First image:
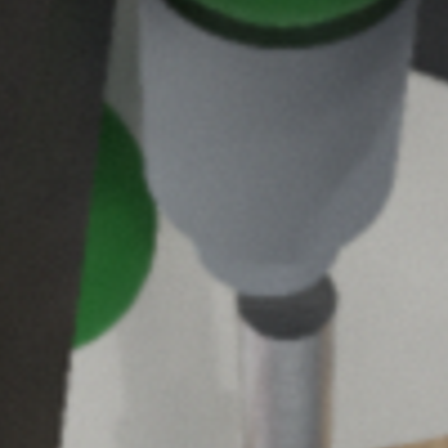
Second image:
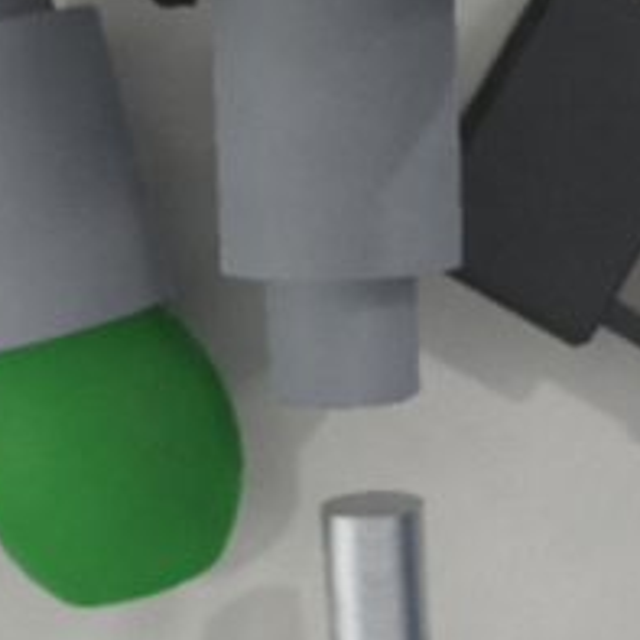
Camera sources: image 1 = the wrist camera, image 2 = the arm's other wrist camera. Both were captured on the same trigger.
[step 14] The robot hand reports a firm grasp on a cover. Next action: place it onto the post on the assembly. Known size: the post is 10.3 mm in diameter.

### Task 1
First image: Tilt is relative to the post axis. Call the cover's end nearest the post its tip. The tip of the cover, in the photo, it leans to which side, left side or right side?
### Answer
left
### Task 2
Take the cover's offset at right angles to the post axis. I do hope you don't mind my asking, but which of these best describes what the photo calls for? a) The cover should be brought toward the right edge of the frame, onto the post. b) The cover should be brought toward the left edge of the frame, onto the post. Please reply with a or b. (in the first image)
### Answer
a
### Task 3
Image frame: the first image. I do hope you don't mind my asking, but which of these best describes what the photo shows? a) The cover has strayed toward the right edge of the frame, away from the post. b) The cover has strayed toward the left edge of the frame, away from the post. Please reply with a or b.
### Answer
b
